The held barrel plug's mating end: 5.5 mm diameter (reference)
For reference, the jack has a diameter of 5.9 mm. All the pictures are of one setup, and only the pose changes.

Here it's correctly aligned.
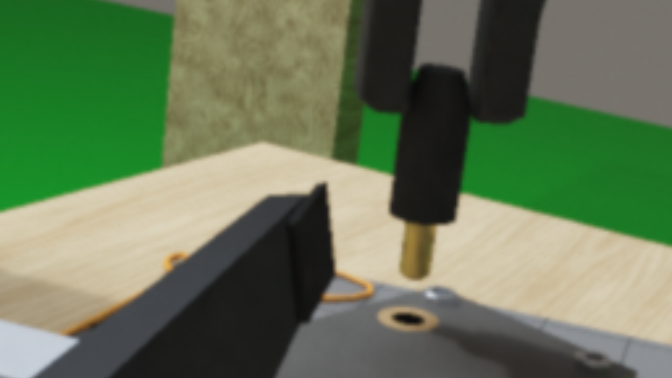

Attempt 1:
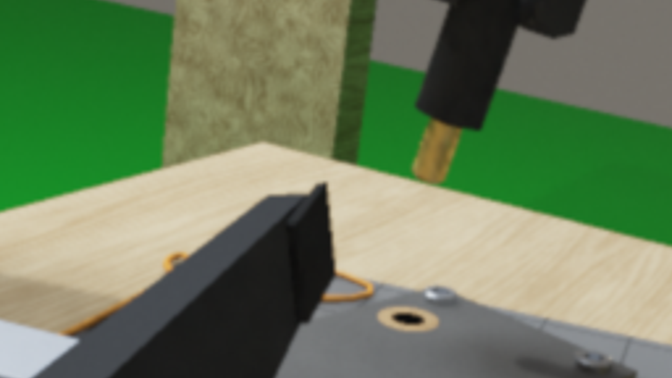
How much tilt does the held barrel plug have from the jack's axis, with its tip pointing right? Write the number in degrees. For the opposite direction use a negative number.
-11
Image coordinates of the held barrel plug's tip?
[426, 179]
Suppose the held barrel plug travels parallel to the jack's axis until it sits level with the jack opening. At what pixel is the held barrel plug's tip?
[406, 324]
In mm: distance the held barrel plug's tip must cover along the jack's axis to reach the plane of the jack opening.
26 mm

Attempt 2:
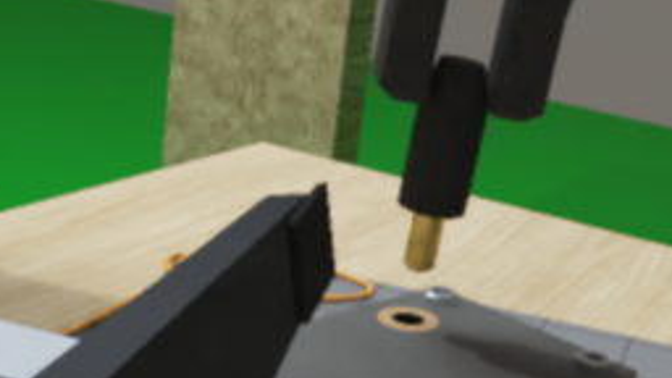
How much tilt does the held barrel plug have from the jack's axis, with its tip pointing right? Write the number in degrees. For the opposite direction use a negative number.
-4
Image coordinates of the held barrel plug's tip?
[417, 269]
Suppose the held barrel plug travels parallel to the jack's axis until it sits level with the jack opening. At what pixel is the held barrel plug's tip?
[410, 324]
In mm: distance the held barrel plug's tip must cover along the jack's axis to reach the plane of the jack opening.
10 mm

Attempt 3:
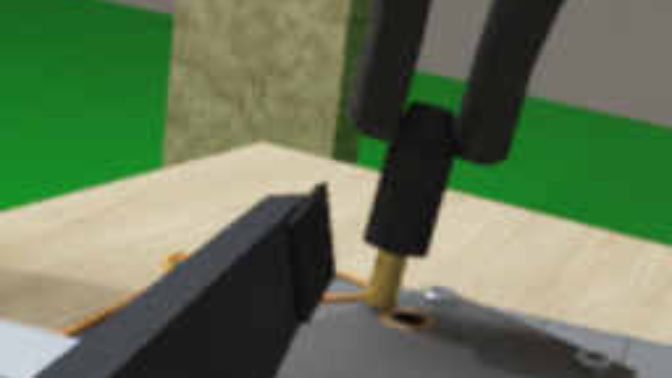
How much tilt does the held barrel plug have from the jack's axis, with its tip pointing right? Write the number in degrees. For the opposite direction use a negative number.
-7
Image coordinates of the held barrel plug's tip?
[378, 308]
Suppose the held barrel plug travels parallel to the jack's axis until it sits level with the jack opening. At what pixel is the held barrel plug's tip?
[378, 310]
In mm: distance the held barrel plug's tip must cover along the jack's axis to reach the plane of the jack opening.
0 mm

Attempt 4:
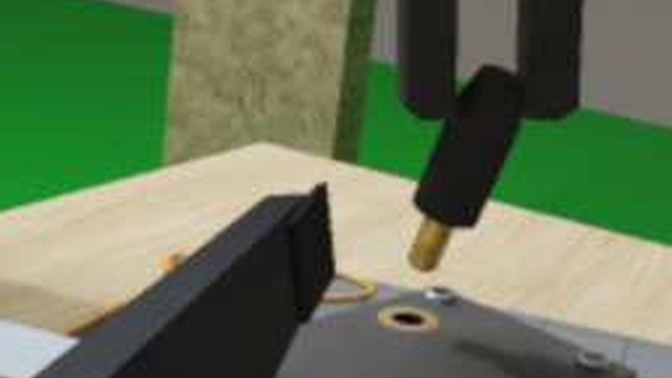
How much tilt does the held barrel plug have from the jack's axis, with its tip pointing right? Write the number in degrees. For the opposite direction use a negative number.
-14
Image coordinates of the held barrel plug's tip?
[420, 266]
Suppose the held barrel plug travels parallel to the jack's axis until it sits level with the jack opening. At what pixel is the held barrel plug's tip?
[412, 328]
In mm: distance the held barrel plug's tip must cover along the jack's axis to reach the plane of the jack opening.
11 mm

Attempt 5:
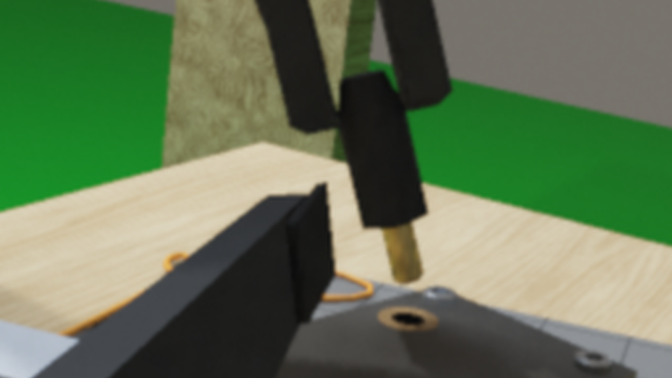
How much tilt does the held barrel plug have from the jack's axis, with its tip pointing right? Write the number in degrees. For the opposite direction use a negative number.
+20
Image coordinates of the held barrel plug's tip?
[409, 281]
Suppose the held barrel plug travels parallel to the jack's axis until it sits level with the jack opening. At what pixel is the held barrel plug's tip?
[404, 316]
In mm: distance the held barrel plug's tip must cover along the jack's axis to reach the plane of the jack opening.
6 mm

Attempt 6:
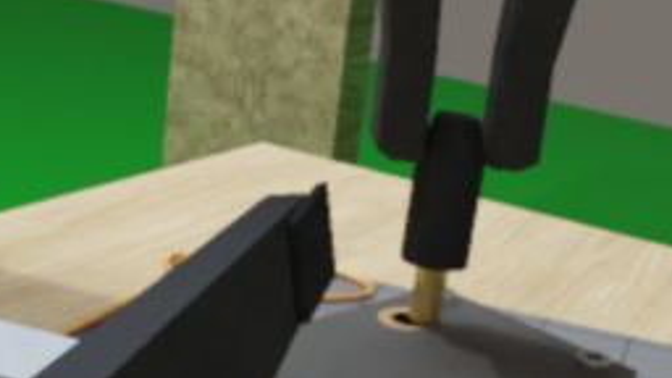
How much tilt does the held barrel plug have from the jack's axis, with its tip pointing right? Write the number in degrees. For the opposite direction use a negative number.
-1
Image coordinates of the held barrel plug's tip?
[423, 321]
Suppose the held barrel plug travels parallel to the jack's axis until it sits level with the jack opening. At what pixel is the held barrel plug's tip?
[423, 323]
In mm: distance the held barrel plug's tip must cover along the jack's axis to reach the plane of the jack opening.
0 mm

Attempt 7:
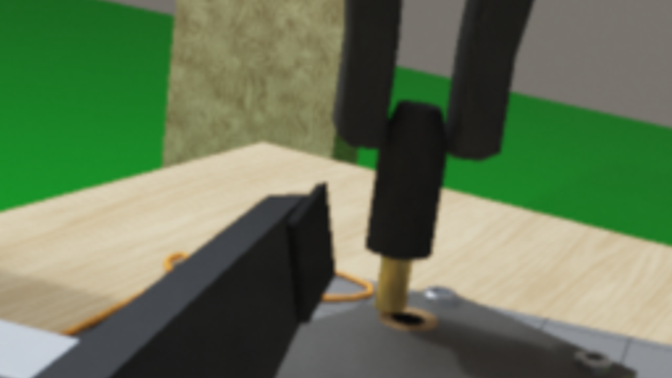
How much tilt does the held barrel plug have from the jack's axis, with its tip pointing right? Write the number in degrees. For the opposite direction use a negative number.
-1
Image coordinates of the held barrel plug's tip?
[389, 311]
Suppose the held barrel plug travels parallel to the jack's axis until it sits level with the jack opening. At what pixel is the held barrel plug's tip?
[388, 315]
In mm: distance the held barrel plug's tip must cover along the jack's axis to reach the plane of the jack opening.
1 mm
